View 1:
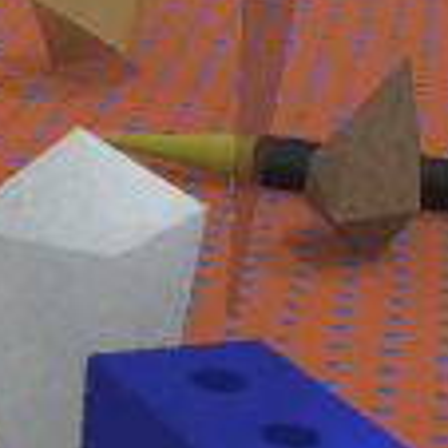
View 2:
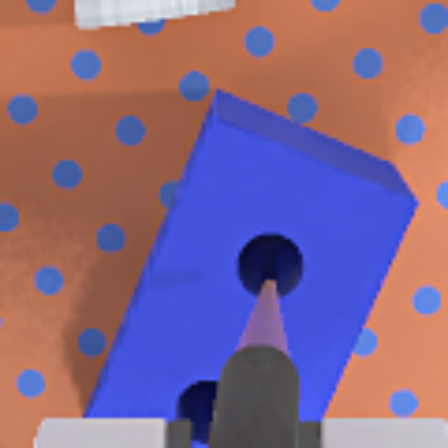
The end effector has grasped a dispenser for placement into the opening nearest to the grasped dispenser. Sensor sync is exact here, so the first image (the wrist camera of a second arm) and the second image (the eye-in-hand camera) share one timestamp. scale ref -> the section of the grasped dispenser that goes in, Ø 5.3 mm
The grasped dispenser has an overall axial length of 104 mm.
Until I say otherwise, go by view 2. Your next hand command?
Swing the dispenser's tail end 3° up in the image, pivoting on its tip. Move the dispenser 0.5 mm up in the image. Then guide it straight in.
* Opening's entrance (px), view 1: (220, 380)
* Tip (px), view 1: (230, 313)
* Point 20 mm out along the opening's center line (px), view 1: (238, 202)
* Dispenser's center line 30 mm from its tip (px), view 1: (264, 36)
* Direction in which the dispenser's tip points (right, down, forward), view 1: [-0.08, 0.87, 0.49]
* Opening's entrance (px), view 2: (270, 266)
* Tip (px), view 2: (269, 284)
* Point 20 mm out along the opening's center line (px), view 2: (273, 301)
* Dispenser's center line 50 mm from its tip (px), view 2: (254, 435)
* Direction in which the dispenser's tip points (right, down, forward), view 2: [0.06, -0.33, 0.94]
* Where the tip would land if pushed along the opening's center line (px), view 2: (268, 271)
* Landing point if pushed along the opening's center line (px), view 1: (223, 382)
